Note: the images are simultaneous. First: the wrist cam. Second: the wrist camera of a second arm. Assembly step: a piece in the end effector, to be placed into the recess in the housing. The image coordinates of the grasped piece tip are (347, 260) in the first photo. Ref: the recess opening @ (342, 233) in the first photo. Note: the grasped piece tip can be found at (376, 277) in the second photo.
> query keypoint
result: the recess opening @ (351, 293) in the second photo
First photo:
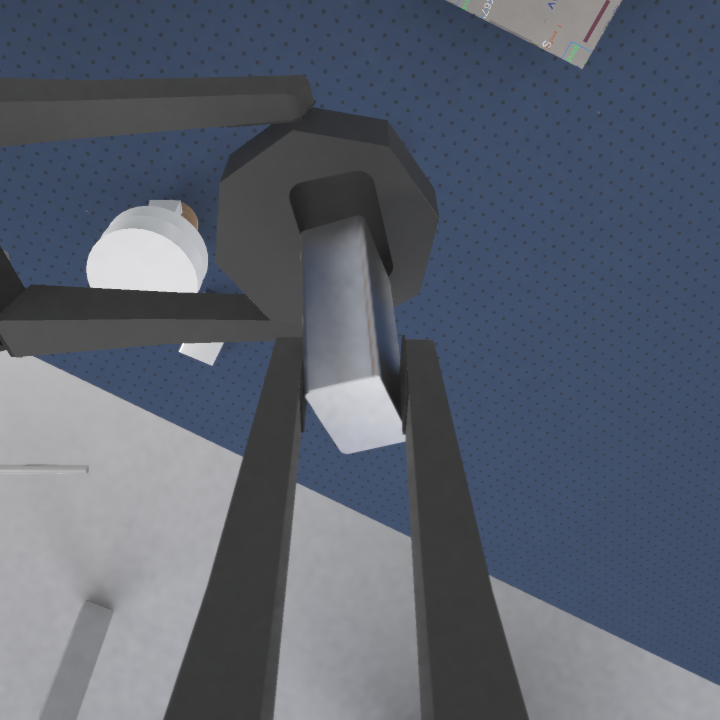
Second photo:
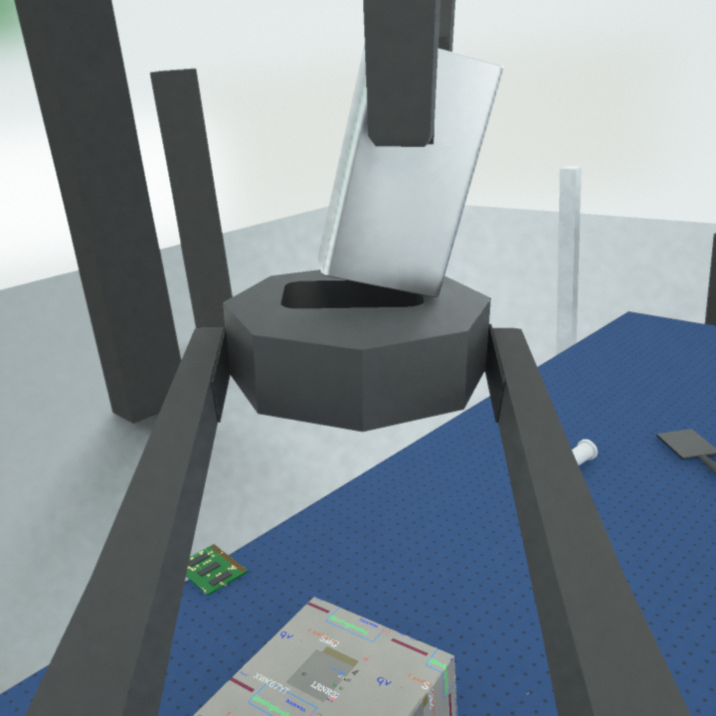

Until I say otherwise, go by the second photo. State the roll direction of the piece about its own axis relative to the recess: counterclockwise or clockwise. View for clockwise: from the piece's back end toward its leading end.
Counterclockwise

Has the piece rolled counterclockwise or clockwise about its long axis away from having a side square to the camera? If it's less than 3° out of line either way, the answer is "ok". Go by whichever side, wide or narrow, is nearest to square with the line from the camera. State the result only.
Counterclockwise

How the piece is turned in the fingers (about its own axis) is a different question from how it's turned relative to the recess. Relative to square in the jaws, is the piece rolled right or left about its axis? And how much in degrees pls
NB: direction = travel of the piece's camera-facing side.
18° right

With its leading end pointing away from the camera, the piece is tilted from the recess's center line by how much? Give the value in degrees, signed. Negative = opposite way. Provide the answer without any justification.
-2

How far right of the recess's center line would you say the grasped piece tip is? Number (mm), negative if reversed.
5

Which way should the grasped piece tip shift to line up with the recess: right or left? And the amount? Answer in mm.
5 mm left

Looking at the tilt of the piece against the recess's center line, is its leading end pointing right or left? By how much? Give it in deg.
14° left

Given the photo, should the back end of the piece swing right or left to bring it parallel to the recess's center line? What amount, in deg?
14° left

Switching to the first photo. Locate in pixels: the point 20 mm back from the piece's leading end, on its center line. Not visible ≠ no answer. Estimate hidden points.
(352, 323)

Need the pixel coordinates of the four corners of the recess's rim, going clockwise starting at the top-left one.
(284, 185), (371, 167), (395, 277), (317, 292)

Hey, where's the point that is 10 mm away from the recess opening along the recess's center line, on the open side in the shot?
(341, 255)

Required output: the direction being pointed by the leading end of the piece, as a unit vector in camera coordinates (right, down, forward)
[-0.07, -0.79, 0.62]

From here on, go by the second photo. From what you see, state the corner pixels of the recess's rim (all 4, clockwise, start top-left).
(285, 281), (416, 279), (426, 306), (279, 309)

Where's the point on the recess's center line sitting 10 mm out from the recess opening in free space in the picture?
(351, 246)

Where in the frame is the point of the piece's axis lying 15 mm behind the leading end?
(394, 207)

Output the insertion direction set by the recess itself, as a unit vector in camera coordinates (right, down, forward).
[0.01, 0.92, 0.38]

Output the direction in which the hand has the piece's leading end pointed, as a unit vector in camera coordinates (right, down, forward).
[-0.23, 0.91, 0.34]

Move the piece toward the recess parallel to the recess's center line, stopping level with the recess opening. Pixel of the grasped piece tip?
(376, 292)

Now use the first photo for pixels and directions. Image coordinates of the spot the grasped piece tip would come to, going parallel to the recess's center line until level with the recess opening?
(347, 252)

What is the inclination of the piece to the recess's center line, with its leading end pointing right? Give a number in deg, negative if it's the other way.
-5

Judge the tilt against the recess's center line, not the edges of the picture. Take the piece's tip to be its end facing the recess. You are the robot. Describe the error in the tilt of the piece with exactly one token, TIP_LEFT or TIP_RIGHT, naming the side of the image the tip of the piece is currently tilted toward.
TIP_LEFT

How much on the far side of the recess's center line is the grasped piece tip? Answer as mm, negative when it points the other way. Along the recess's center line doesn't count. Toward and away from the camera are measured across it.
5

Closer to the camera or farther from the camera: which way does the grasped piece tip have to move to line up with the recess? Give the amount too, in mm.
5 mm closer
